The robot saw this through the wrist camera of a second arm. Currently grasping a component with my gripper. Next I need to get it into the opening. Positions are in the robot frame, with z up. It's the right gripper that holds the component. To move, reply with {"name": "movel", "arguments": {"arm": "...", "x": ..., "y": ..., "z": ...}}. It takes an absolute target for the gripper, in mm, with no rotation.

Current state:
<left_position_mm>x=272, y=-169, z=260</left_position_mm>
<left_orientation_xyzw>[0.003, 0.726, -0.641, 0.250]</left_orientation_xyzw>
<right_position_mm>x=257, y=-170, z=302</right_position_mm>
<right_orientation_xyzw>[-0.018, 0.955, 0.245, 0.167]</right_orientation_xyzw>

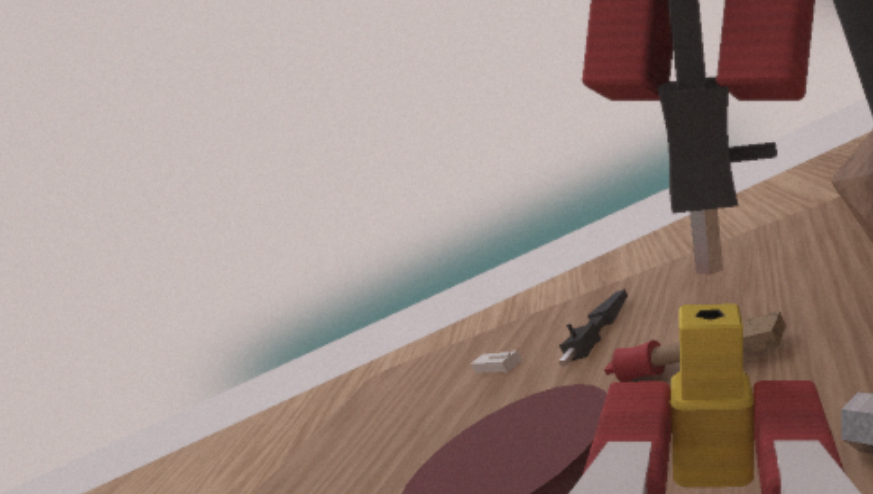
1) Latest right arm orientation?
[-0.018, 0.955, 0.245, 0.167]
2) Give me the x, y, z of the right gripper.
x=257, y=-170, z=302
